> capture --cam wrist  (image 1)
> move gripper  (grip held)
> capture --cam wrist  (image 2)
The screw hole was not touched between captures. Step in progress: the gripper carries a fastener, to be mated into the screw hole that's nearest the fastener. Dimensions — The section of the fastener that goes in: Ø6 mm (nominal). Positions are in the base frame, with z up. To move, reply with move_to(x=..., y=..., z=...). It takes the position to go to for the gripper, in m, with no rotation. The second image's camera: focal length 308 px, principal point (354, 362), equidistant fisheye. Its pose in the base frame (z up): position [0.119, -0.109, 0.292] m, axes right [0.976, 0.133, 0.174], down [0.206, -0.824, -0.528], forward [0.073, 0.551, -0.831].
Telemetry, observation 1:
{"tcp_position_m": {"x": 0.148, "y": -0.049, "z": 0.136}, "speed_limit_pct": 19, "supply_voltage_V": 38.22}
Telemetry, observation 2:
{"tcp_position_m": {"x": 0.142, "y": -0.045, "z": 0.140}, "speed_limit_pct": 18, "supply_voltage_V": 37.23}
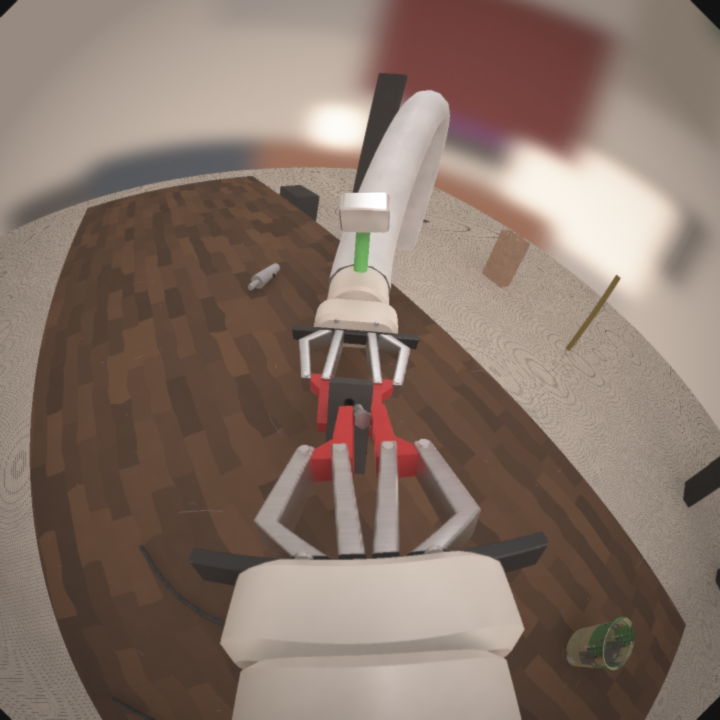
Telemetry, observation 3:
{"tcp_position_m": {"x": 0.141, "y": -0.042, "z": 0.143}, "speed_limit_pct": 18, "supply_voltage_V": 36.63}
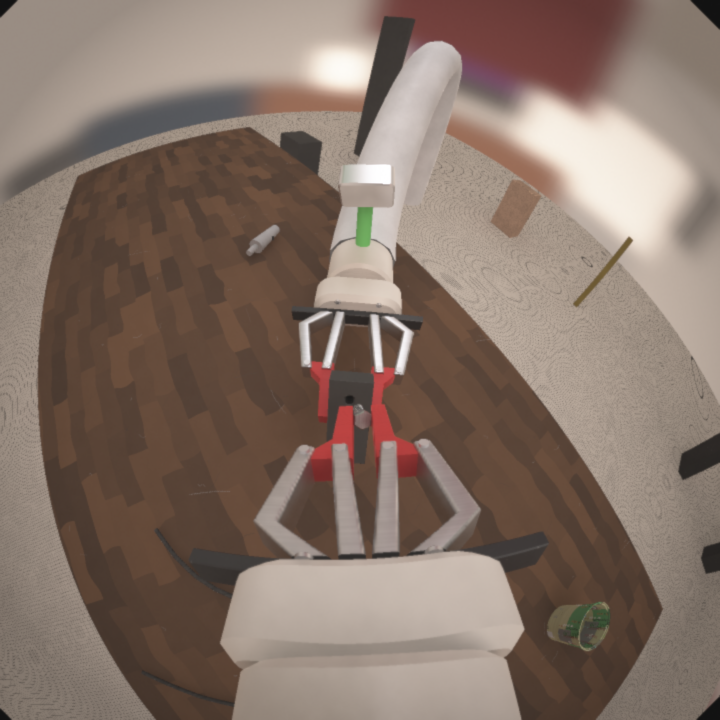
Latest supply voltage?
36.63 V

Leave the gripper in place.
move_to(x=0.141, y=-0.042, z=0.143)

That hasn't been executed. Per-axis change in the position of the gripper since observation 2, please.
{"x": -0.001, "y": 0.003, "z": 0.003}
